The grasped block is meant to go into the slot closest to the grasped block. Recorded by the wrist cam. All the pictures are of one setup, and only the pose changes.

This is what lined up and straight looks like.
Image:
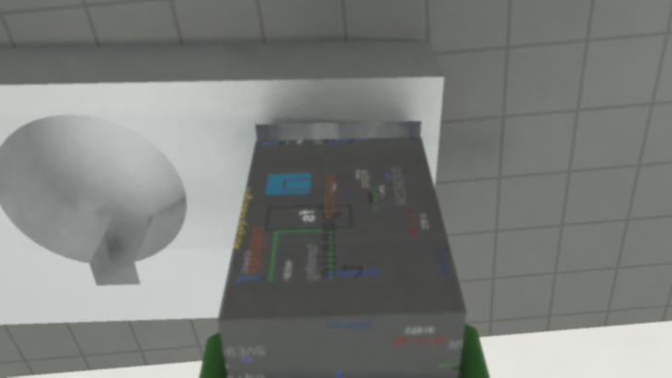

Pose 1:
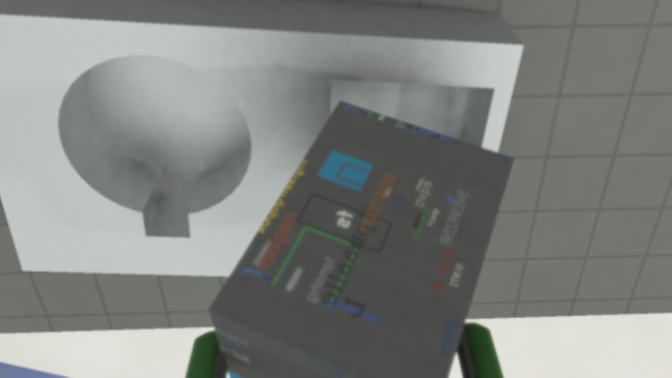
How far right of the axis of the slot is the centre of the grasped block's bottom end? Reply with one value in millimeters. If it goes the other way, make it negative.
0.7

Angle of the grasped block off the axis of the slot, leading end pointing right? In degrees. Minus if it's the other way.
27

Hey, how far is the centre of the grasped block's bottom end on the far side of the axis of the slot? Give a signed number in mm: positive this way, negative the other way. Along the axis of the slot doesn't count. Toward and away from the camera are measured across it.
-2.7

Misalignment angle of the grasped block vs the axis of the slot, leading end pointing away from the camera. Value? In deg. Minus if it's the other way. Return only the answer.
-10

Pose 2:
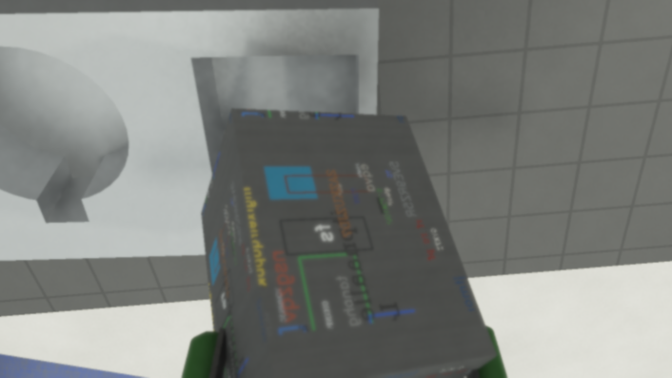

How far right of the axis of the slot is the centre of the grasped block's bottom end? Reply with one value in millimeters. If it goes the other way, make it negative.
6.2

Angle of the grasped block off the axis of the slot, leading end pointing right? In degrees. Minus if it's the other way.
-15

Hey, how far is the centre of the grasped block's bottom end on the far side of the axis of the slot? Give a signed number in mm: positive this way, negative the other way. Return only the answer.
-3.1

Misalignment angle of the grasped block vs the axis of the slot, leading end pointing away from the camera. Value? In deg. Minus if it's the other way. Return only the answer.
-18

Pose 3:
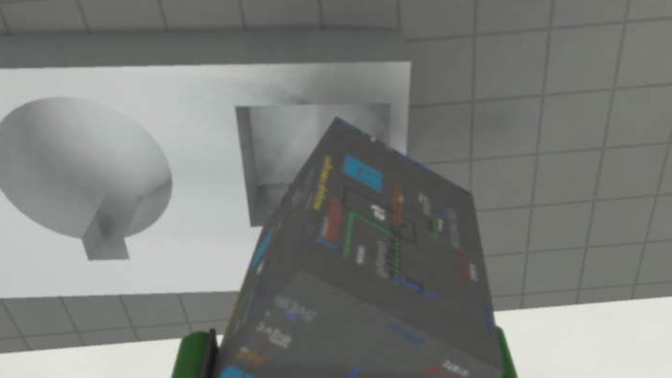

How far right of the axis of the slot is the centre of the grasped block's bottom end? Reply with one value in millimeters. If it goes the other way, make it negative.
14.7

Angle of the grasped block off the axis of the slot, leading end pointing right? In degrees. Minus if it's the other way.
7

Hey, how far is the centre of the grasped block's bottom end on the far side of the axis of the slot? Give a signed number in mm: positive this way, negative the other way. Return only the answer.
1.4

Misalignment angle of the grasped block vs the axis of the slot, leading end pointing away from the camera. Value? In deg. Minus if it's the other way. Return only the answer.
3
